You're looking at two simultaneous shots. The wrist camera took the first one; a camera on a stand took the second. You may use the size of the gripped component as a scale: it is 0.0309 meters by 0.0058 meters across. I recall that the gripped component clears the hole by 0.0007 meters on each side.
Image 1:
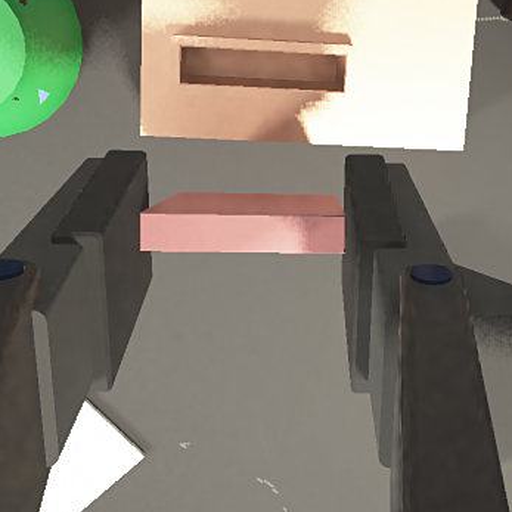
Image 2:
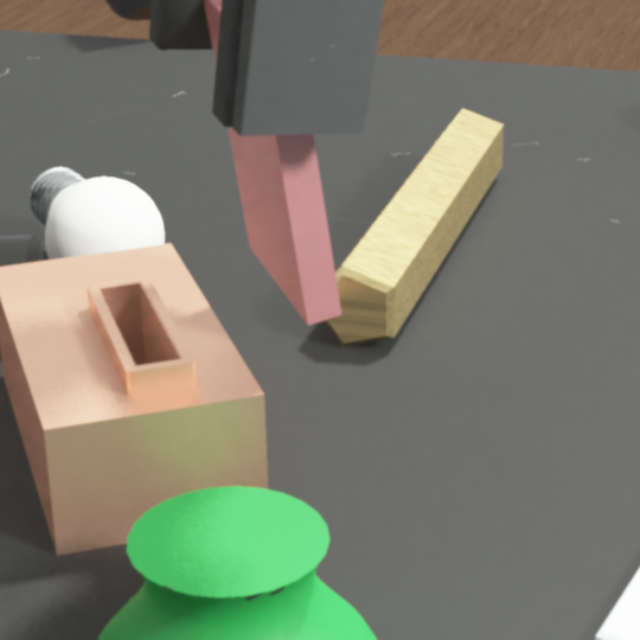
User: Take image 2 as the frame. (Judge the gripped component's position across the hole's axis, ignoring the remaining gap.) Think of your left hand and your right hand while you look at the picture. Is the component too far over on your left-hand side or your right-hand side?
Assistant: It's too far over on the right-hand side.
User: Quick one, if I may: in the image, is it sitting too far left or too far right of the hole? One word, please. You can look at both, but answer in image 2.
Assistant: right
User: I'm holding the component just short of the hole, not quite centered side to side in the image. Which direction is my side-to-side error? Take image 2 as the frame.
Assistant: Rightward.
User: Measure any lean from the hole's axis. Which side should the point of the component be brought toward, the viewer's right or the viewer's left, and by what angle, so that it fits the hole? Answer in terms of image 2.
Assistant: The viewer's left, 7°
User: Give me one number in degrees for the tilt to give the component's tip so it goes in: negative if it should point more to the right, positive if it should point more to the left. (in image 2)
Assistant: +7°
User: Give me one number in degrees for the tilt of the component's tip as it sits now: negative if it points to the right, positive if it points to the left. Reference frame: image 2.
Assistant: -7°
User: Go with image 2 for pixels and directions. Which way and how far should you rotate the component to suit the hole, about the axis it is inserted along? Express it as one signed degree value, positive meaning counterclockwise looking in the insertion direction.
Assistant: -2°
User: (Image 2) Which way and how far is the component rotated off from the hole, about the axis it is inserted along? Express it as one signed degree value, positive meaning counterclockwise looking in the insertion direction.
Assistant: +2°
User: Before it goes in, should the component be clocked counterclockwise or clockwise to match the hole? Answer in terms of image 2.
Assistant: clockwise
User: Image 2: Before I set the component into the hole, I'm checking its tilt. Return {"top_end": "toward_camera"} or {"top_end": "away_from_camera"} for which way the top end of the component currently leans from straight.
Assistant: {"top_end": "toward_camera"}
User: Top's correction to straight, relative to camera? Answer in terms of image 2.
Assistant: 5° away from the camera.
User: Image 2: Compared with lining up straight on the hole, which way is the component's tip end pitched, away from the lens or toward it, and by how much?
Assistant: Away from the lens, 5°
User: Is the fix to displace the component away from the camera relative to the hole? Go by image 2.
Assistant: No
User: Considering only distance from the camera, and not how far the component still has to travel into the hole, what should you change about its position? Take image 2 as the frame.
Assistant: Move it closer to the camera
